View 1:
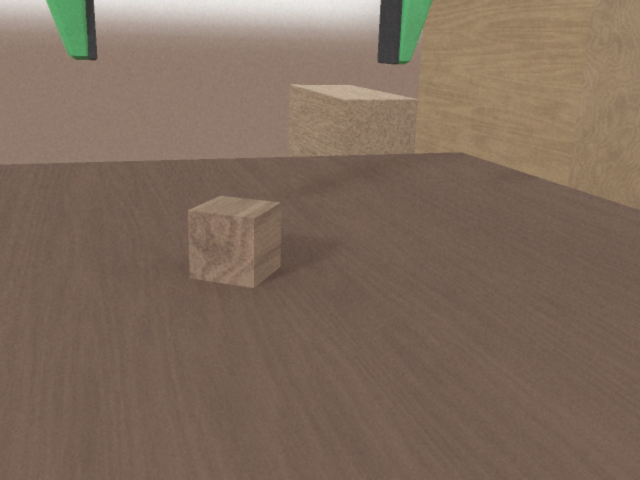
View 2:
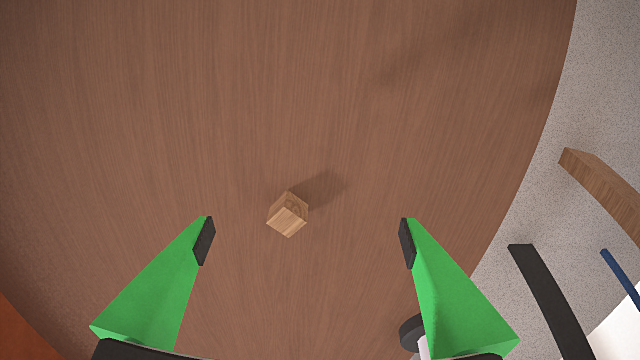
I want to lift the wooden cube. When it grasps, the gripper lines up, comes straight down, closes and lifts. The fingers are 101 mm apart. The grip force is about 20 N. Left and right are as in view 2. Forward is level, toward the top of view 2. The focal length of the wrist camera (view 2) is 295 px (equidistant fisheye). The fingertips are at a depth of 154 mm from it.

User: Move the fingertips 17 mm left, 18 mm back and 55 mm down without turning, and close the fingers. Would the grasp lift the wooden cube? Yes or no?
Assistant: No
